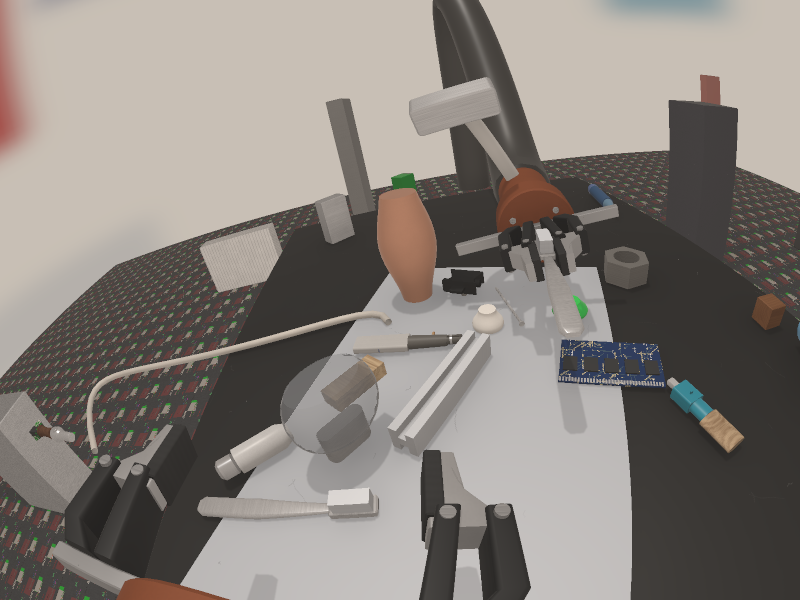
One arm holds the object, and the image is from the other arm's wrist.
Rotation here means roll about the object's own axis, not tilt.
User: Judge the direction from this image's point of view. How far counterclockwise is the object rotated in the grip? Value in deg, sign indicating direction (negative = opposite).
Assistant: -10

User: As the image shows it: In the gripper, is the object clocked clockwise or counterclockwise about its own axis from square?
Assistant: clockwise

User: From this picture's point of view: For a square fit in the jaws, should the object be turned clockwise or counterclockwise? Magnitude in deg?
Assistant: counterclockwise, 10°
